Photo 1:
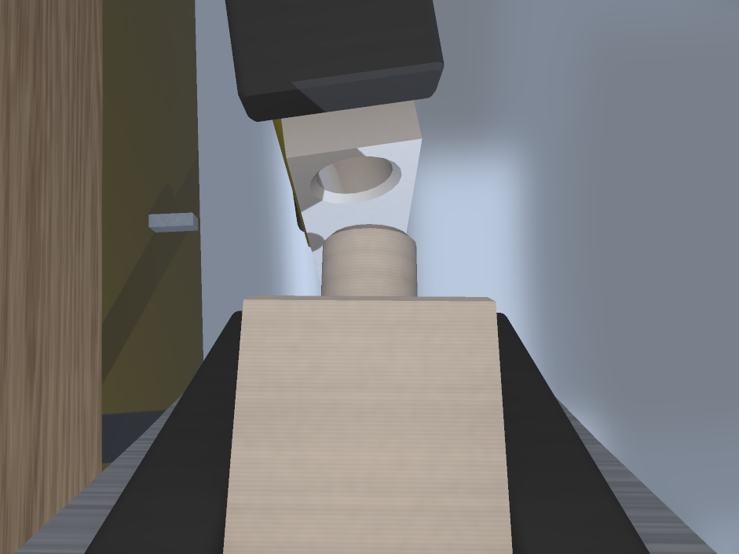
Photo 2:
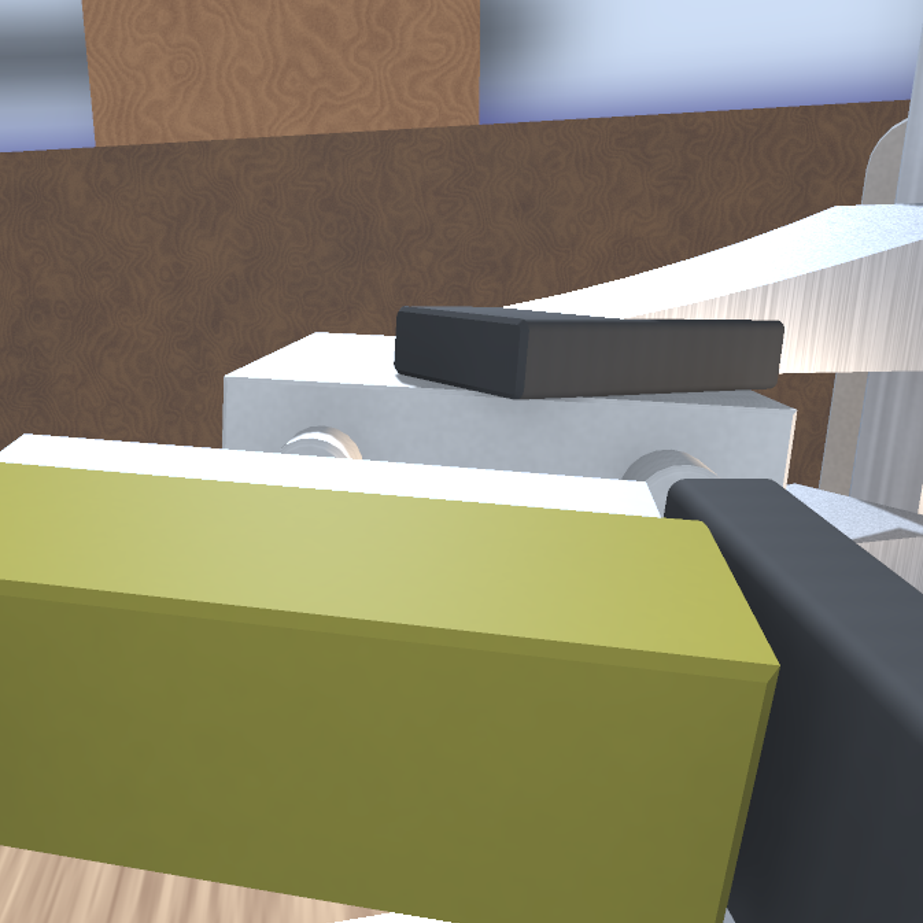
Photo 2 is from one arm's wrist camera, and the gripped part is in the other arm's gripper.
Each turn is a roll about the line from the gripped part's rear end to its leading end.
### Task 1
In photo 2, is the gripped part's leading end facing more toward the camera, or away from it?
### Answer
toward

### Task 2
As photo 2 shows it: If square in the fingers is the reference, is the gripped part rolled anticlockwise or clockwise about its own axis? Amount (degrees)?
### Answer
0°
